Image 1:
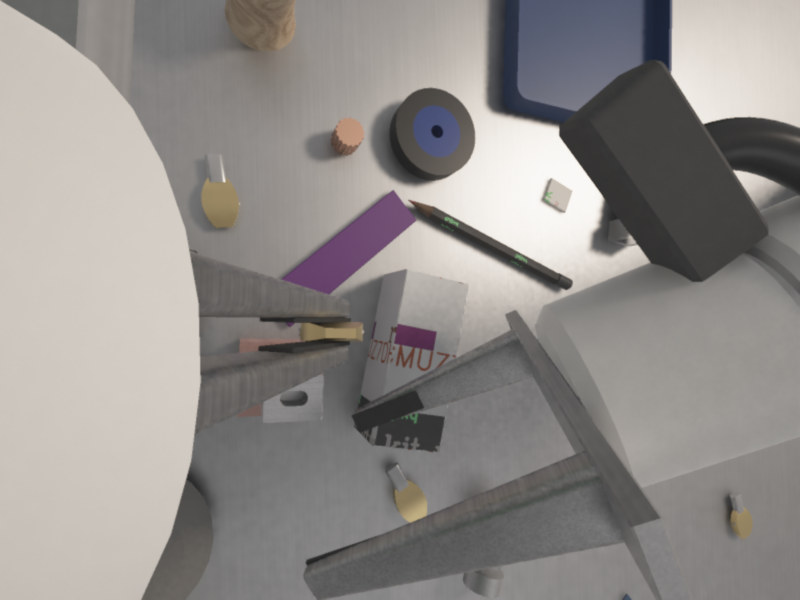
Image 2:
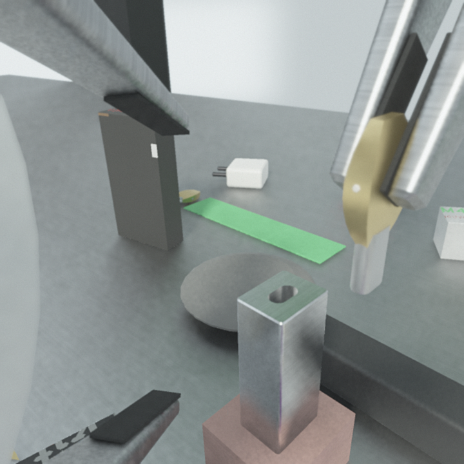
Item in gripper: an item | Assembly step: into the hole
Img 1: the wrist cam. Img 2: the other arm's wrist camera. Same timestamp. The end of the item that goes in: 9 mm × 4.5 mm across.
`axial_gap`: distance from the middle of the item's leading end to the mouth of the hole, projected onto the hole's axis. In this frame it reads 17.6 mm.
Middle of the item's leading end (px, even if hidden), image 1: [317, 328]
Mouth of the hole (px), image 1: [294, 398]
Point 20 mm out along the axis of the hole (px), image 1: [301, 410]
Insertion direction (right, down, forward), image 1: [-0.34, 0.02, 0.94]
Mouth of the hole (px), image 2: [282, 294]
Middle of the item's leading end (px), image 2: [365, 284]
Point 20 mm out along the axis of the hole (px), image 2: [284, 231]
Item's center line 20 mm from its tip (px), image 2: [376, 200]
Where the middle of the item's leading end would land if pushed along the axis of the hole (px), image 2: [357, 346]
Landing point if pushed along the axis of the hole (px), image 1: [309, 326]
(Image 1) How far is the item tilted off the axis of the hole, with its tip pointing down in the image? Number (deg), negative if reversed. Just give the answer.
0
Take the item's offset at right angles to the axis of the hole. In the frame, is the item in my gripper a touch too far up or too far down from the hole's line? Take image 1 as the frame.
up
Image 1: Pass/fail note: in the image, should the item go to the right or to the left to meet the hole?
To the left
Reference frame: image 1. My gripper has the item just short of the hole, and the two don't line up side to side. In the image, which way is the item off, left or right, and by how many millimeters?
Right, 6 mm
